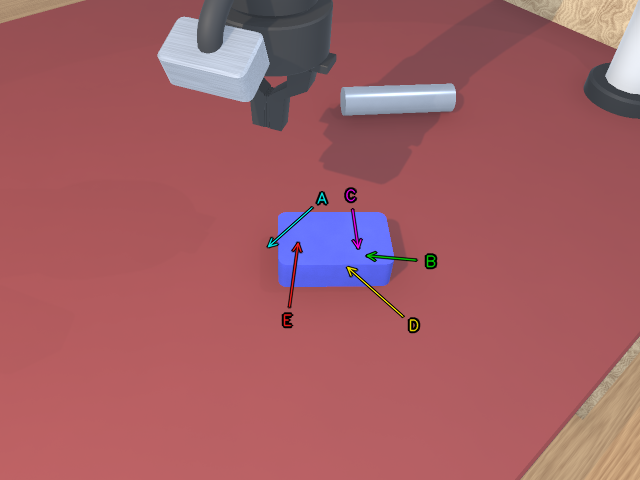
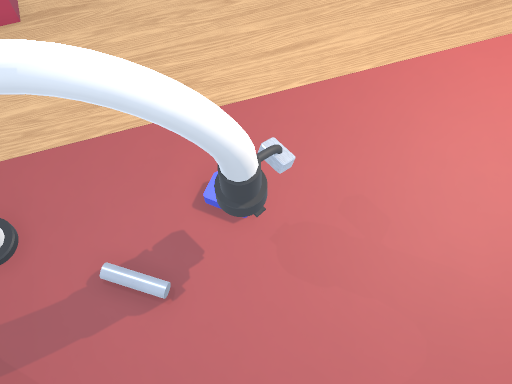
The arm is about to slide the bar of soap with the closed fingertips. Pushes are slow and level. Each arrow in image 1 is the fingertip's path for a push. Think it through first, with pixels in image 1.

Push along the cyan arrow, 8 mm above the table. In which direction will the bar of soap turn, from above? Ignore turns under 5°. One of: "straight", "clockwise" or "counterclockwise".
Center of mass: [333, 248]
Path: [312, 207] to [268, 246]
Looking along the push, its line passes 44 mm right of the center of mass.
Pushing on the right turns it counterclockwise.
Answer: counterclockwise
